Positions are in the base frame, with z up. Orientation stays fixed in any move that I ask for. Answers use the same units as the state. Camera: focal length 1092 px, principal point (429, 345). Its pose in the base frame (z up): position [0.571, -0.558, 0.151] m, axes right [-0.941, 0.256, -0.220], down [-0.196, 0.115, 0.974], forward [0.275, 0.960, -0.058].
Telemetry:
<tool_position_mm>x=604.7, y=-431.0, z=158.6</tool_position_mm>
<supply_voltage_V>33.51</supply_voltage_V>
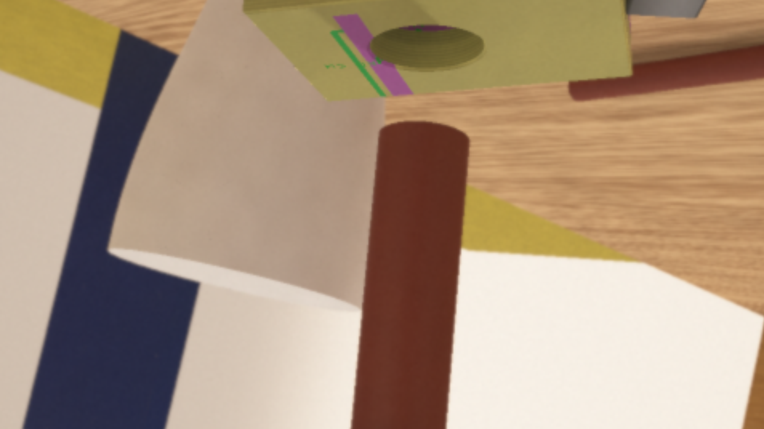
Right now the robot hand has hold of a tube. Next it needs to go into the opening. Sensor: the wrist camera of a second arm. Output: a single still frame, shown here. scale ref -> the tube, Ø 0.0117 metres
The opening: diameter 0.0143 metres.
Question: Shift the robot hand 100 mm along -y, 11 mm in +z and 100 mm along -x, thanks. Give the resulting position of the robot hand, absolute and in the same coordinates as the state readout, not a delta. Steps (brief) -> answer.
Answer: Now at x=604.7, y=-431.0, z=158.6
Move by x=-100.0, y=-100.0, z=11.0
x: 604.7 - 100.0 = 504.7
y: -431.0 - 100.0 = -531.0
z: 158.6 + 11.0 = 169.6
Answer: x=504.7, y=-531.0, z=169.6
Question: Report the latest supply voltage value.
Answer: 33.51 V
